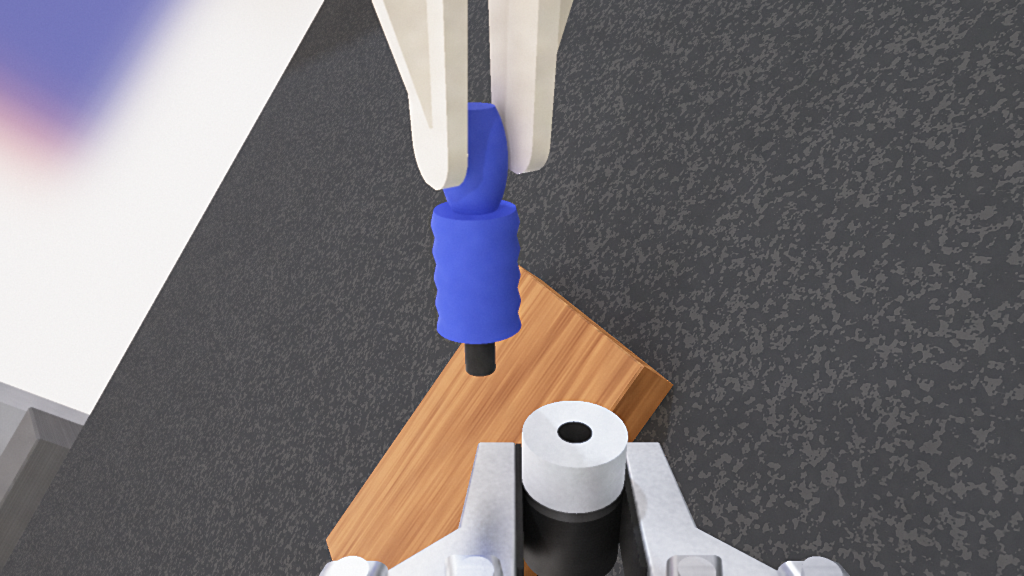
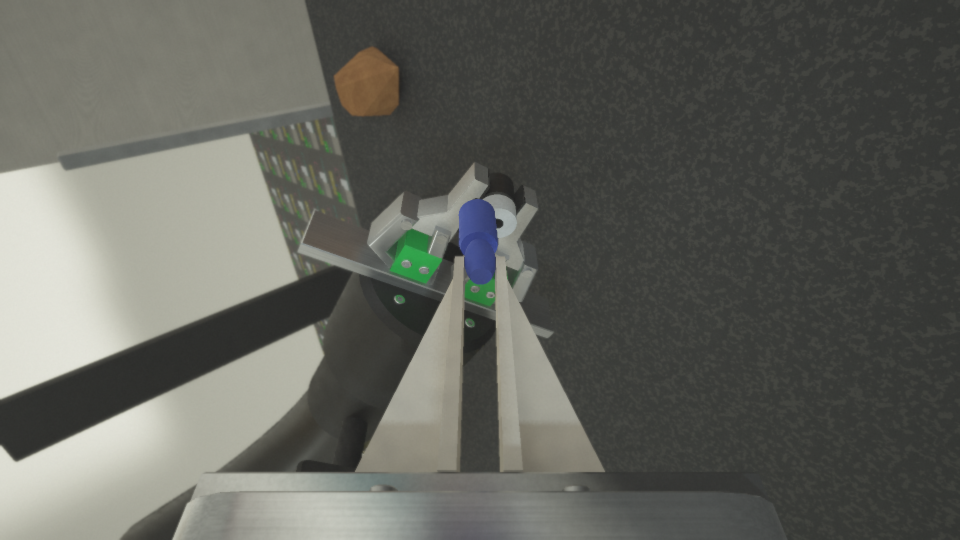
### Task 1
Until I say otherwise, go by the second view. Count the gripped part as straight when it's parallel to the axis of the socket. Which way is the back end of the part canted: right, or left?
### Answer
It's canted right.

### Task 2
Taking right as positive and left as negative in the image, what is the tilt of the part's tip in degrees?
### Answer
-3°

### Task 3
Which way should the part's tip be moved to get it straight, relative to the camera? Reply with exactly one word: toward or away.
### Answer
toward

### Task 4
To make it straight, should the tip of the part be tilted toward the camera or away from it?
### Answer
The tip should be tilted 6° toward the camera.

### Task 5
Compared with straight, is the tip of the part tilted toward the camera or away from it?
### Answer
The tip is tilted 6° away from the camera.

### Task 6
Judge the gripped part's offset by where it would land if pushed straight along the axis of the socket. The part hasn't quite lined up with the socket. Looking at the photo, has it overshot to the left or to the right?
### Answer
It has overshot to the left.

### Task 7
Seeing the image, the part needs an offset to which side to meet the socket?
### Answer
The right

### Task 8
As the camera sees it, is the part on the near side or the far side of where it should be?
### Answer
the near side

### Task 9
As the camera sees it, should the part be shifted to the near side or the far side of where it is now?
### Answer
the far side
